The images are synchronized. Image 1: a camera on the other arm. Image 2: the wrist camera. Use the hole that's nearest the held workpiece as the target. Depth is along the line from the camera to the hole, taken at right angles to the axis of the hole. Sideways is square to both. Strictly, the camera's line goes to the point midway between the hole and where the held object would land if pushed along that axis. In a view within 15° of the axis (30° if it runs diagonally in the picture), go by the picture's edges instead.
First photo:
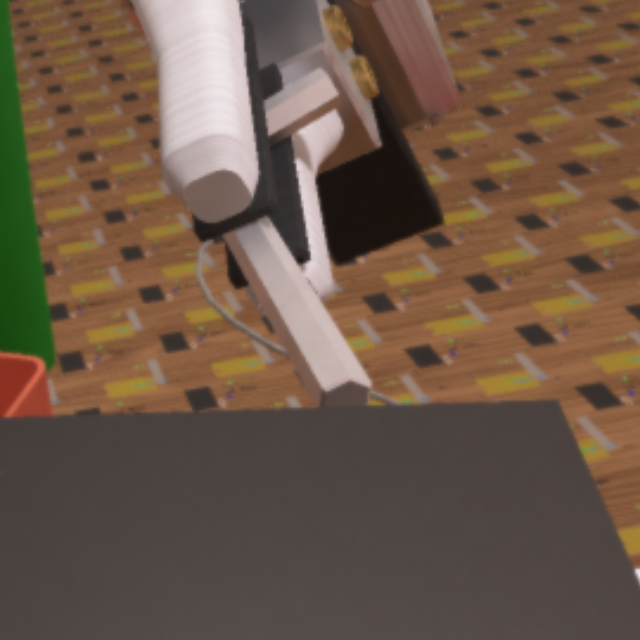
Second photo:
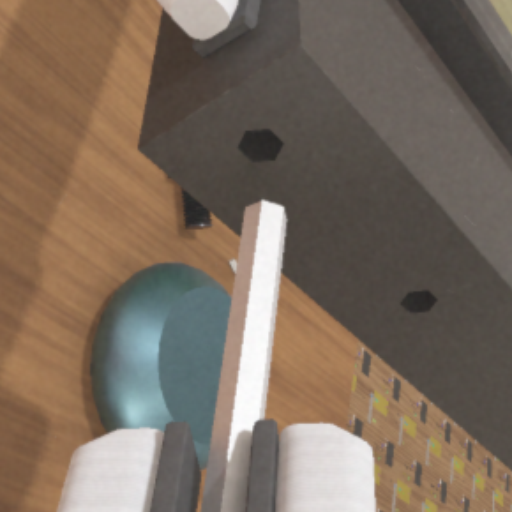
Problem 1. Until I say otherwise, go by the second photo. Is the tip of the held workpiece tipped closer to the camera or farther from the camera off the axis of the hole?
Closer
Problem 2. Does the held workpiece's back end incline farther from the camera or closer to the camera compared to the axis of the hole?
Farther
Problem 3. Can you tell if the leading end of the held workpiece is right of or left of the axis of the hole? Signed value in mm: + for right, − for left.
1
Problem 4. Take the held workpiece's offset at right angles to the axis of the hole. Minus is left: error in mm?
1 mm
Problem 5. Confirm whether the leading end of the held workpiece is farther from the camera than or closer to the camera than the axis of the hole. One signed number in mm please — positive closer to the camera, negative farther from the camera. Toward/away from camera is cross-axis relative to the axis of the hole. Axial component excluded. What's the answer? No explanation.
-1
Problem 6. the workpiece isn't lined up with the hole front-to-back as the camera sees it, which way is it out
back, away from the camera
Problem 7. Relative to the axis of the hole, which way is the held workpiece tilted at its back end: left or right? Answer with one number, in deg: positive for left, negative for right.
5.8
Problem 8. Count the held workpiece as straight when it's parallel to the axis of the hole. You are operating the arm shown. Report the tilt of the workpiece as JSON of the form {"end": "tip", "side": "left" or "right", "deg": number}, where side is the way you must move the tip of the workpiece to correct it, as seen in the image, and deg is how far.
{"end": "tip", "side": "left", "deg": 5.8}
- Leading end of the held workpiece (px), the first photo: (346, 399)
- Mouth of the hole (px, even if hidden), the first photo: (392, 502)
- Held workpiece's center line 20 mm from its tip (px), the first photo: (263, 257)
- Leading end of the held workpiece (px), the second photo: (266, 211)
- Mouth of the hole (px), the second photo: (260, 146)
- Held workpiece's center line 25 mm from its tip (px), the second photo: (233, 467)
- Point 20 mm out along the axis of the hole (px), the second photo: (258, 291)
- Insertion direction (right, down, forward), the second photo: [-0.07, -0.70, 0.71]
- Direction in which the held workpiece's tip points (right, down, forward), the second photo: [0.05, -0.83, 0.55]
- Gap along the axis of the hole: 9 mm
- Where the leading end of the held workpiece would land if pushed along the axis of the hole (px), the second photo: (266, 152)
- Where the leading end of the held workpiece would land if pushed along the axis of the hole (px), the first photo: (376, 503)
